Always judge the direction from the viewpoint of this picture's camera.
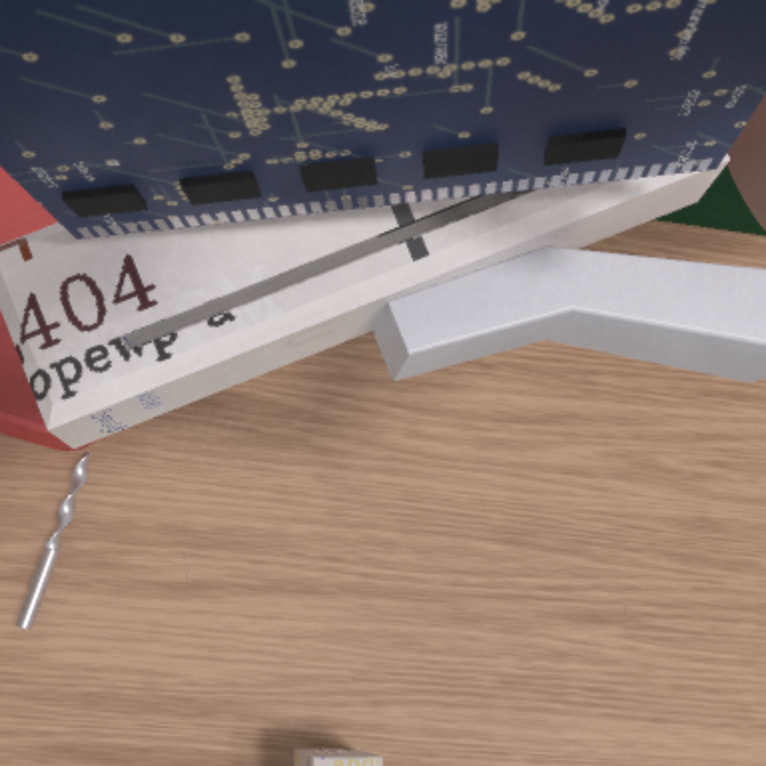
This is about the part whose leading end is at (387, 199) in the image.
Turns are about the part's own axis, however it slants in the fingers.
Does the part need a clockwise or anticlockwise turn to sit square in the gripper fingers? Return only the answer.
clockwise
